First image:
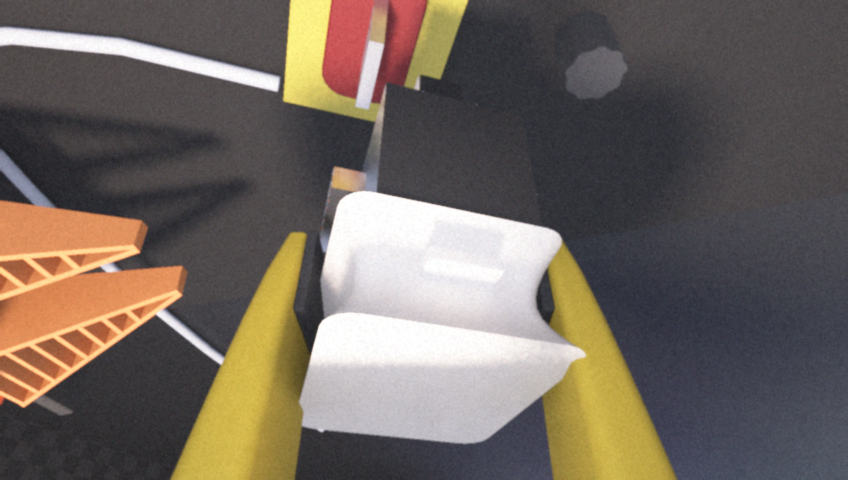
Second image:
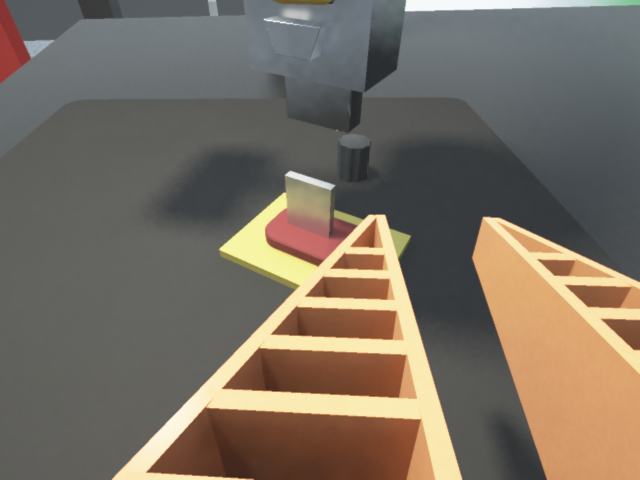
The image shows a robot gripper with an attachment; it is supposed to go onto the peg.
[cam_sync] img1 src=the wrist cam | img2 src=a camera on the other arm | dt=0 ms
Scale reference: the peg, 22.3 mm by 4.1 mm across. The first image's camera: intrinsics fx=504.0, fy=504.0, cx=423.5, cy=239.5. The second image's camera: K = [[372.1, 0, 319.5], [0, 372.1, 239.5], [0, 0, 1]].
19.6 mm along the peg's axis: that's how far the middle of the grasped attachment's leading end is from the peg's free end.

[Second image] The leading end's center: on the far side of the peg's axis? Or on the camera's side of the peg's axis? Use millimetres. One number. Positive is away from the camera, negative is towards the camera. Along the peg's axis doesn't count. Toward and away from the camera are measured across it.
15

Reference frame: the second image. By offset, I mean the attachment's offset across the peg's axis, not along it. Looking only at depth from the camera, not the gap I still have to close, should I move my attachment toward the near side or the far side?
Toward the near side.

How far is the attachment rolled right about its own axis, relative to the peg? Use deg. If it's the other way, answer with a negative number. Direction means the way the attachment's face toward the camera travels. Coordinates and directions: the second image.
-0.7

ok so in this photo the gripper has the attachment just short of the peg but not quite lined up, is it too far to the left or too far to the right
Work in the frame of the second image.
too far to the right

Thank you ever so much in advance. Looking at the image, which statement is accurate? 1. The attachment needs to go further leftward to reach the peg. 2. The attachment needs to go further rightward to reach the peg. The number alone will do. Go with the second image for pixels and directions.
1

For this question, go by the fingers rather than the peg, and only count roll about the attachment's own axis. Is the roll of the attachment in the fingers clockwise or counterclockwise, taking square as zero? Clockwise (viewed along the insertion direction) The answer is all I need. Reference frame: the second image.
clockwise
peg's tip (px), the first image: (368, 77)
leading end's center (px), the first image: (424, 125)
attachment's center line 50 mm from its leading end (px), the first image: (422, 282)
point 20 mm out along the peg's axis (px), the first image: (363, 121)
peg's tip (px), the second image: (309, 180)
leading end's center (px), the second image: (323, 120)
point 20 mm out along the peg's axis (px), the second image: (309, 135)
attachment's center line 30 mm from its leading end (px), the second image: (324, 41)
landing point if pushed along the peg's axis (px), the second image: (322, 162)
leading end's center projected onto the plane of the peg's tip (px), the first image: (424, 81)
